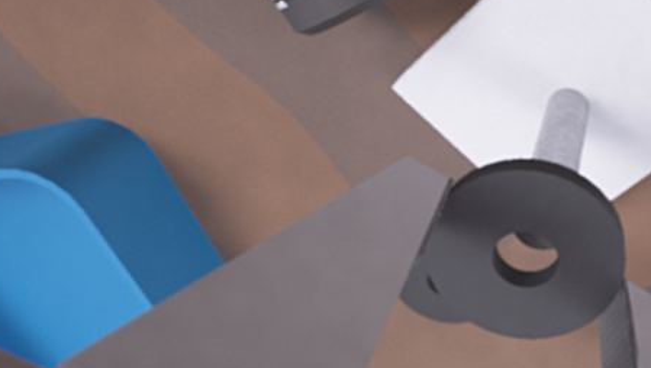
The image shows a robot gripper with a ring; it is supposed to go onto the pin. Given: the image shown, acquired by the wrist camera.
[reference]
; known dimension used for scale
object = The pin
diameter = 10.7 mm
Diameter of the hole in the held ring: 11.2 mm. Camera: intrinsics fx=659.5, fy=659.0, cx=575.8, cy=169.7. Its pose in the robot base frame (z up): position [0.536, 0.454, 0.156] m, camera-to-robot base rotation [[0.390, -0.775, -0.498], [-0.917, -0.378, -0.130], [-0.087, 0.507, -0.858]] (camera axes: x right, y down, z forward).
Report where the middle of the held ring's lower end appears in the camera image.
(528, 244)

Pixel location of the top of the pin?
(540, 226)

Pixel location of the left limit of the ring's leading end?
(433, 223)

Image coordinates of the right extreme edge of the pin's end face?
(569, 233)

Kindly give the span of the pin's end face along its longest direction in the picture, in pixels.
59 px

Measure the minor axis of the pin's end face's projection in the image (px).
47 px

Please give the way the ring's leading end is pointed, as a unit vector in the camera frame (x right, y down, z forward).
[0.05, -0.44, 0.90]

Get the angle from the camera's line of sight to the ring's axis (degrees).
33 degrees

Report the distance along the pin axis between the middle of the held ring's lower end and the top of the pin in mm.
5 mm

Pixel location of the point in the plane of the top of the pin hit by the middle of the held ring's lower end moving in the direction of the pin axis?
(532, 229)

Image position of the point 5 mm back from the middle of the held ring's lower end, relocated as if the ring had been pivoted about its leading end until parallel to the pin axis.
(524, 262)

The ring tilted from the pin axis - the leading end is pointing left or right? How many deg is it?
left, 1 degree

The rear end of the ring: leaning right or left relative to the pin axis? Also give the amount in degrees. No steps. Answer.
right, 1 degree

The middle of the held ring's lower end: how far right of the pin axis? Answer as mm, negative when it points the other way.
-1

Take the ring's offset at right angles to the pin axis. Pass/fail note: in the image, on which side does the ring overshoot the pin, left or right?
Left

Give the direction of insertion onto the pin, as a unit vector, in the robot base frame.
[0.00, 0.00, -1.00]

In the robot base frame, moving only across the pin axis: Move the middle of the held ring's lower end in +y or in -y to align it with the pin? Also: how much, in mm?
-y, 1 mm

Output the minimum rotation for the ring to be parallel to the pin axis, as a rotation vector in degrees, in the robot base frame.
[0, -5, 0]

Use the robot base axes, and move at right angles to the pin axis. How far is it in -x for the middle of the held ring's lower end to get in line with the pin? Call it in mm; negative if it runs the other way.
-1

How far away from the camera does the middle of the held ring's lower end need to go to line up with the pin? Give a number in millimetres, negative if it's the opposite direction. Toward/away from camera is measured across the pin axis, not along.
-1

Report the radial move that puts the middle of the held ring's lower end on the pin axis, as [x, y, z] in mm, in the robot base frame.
[1.2, -1.2, 0.0]

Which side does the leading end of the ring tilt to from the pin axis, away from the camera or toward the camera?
away

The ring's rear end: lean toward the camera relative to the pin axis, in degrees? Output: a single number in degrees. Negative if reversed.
+5
